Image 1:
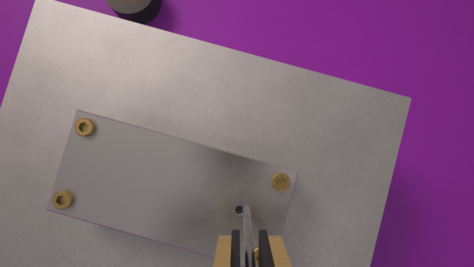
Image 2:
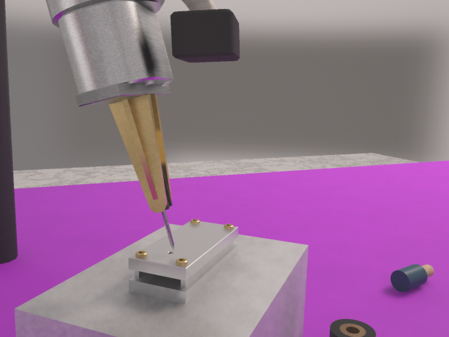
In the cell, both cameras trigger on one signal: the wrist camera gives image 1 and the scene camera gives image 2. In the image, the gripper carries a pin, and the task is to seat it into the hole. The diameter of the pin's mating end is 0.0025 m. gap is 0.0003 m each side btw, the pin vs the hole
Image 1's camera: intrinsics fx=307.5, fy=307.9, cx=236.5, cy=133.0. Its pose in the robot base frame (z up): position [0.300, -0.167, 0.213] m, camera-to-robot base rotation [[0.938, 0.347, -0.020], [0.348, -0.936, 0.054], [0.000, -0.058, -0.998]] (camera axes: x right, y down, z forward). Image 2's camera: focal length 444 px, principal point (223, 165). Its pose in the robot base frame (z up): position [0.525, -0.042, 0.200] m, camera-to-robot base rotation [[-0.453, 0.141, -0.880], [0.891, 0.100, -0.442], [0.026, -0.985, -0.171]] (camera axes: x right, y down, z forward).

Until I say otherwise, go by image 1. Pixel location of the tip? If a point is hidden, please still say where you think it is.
(246, 204)
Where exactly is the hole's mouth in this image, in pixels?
(239, 210)
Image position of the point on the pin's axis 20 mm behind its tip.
(248, 234)
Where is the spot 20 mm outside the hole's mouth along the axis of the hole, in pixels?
(239, 222)
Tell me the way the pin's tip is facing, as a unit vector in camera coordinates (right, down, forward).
[0.00, -0.21, 0.98]
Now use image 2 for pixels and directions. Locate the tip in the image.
(173, 250)
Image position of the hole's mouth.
(170, 252)
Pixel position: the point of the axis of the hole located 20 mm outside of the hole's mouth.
(170, 221)
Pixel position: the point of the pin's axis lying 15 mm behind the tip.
(167, 226)
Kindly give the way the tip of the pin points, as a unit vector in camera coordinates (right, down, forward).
[0.24, 0.96, 0.14]
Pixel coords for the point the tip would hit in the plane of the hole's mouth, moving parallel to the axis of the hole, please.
(173, 254)
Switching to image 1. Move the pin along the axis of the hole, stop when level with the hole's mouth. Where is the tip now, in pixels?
(245, 203)
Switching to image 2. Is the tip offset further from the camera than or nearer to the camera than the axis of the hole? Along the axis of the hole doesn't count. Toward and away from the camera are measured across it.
nearer
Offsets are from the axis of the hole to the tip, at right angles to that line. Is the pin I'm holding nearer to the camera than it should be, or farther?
It's nearer than it should be.
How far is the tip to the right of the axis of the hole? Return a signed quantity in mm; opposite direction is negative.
1.9
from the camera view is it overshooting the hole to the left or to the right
to the right
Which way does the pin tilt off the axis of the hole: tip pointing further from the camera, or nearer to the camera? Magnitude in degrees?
4 degrees nearer
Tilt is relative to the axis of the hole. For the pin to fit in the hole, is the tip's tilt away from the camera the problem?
No
